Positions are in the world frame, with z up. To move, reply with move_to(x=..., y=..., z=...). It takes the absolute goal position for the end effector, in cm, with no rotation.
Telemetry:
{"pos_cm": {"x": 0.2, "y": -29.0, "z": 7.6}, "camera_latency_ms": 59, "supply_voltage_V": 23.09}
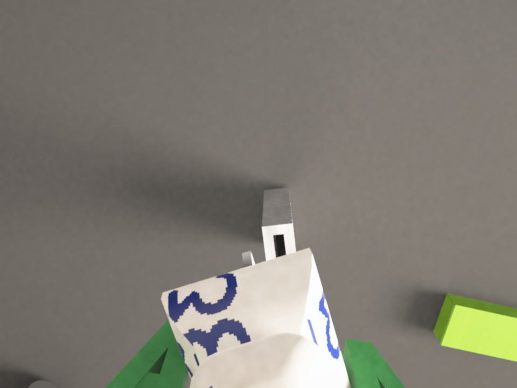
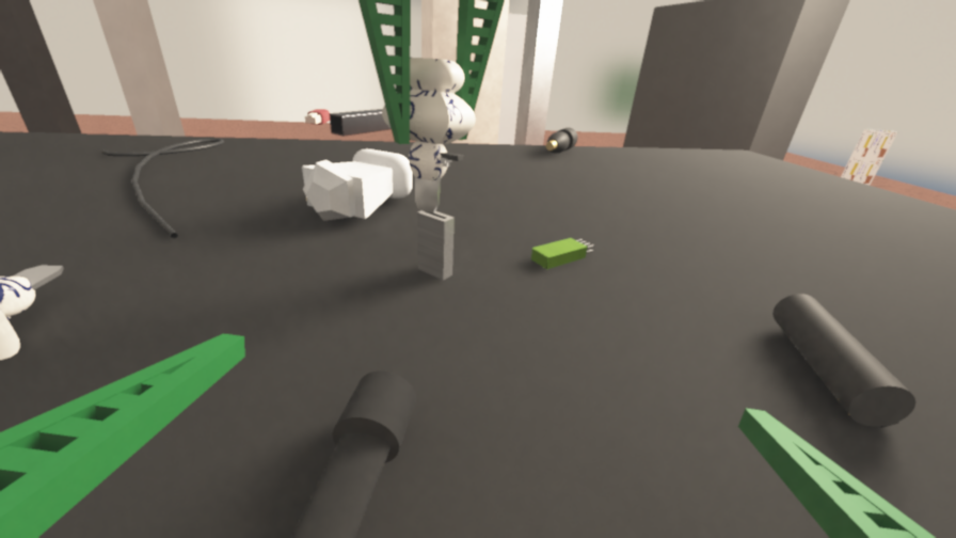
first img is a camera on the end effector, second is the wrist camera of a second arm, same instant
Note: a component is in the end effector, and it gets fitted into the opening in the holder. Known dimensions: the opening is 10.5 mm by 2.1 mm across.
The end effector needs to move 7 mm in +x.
move_to(x=0.9, y=-29.0, z=7.6)
